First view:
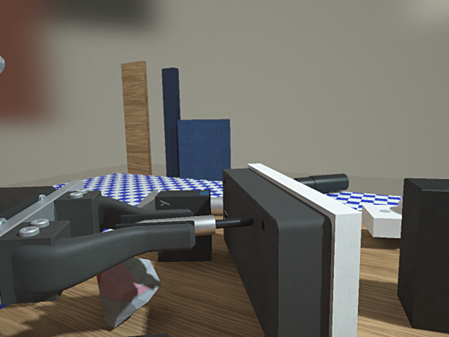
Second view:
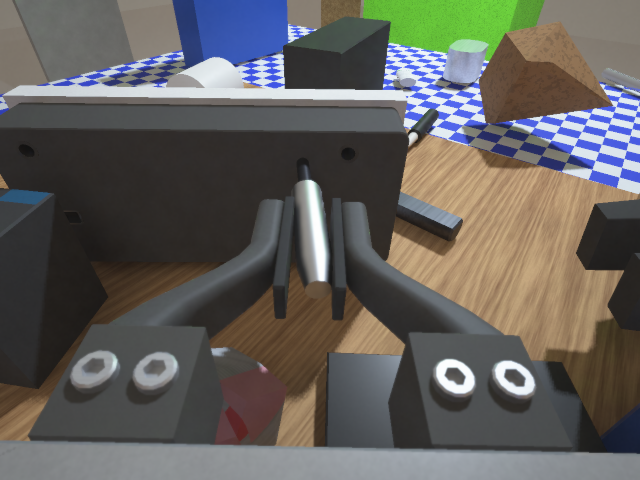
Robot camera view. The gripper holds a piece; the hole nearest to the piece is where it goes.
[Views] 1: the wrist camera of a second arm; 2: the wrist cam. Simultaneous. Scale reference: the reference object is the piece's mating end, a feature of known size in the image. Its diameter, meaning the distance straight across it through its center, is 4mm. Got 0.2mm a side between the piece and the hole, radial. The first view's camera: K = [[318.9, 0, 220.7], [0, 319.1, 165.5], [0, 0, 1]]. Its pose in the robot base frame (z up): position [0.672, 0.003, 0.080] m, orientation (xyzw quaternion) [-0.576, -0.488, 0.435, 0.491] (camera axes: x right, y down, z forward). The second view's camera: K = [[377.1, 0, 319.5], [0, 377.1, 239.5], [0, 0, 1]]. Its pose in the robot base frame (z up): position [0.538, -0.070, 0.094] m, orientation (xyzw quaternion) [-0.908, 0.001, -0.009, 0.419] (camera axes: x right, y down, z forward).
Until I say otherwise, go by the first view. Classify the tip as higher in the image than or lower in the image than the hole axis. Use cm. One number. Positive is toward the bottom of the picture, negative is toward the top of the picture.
-0.22

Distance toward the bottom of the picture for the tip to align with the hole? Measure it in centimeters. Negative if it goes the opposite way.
0.22

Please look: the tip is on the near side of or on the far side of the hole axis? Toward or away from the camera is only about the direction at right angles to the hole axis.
Far side

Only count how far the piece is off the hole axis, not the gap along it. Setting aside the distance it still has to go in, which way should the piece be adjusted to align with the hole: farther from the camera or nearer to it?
Nearer

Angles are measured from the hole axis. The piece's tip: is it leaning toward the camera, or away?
away

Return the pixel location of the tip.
(252, 221)

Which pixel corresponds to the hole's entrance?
(263, 225)

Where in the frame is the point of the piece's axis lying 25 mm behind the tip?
(198, 225)

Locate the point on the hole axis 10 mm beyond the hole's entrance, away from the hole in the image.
(239, 227)

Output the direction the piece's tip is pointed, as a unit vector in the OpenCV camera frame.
[0.97, -0.04, 0.23]

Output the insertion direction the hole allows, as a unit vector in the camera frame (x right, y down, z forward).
[0.99, -0.04, 0.14]

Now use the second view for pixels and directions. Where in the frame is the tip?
(302, 162)

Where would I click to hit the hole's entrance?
(348, 153)

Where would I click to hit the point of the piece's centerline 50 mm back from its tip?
(316, 273)

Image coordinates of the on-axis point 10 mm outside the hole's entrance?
(350, 169)

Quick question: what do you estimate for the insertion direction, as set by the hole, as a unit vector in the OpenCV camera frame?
[-0.01, -0.65, 0.76]

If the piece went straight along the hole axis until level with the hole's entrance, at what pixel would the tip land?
(302, 160)

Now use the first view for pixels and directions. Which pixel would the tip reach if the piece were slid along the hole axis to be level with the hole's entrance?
(254, 221)
